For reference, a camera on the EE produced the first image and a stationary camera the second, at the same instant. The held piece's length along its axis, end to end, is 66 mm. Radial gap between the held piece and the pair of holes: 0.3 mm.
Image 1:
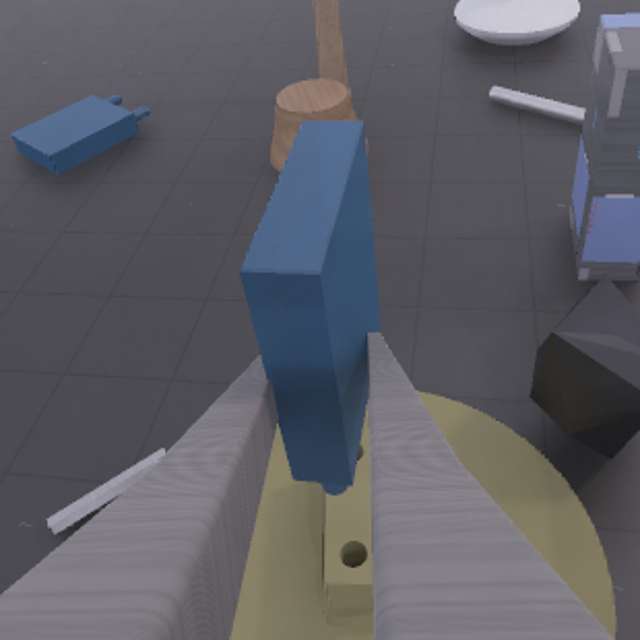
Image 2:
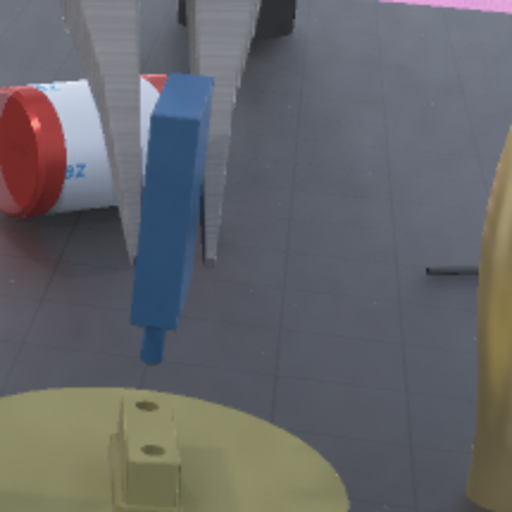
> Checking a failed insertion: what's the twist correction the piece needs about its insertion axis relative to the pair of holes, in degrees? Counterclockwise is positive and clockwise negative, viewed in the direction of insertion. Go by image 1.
10°
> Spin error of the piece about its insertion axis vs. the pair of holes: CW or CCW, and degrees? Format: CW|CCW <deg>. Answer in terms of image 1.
CW 10
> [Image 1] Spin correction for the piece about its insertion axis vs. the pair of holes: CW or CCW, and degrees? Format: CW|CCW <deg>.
CCW 10
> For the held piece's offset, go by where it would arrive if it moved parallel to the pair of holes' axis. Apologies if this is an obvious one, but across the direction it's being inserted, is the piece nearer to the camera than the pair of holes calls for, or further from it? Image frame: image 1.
further
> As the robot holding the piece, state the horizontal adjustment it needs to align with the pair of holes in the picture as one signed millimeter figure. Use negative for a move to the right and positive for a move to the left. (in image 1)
+1 mm
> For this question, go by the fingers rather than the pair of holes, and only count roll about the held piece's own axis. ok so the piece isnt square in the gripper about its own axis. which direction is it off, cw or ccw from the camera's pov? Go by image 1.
cw
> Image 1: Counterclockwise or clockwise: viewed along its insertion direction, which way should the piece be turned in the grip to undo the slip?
It should be turned counterclockwise in the grip.
